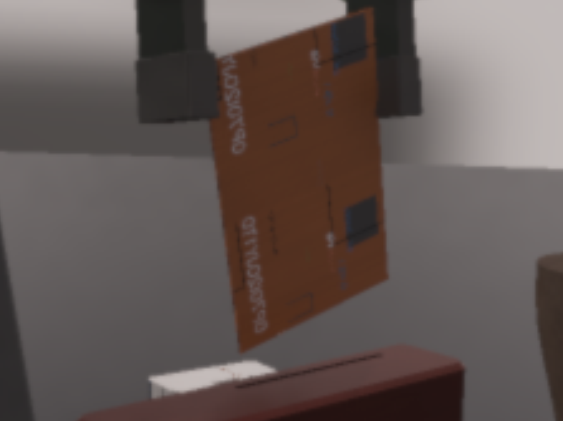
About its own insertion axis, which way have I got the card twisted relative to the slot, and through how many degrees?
Clockwise, through 4 degrees.
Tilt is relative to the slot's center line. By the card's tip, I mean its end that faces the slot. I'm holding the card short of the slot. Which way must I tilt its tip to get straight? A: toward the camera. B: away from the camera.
A
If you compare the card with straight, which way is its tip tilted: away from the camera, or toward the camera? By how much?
Away from the camera, 20 degrees
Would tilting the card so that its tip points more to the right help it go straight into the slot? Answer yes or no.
no
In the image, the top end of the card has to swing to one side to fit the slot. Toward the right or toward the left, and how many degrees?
Toward the right, 6°
